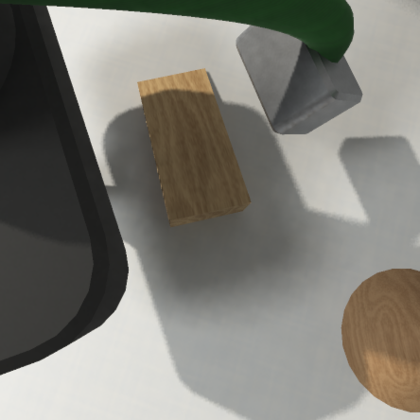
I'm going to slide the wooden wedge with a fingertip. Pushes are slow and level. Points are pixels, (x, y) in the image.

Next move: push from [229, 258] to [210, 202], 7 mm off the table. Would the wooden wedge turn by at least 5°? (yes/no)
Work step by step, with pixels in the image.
In the image, it goes mostly up.
The center of mass is at [193, 159].
The push's line passes through the center of mass.
Pushing up, through the center of mass, slides it with almost no turn.
Answer: no
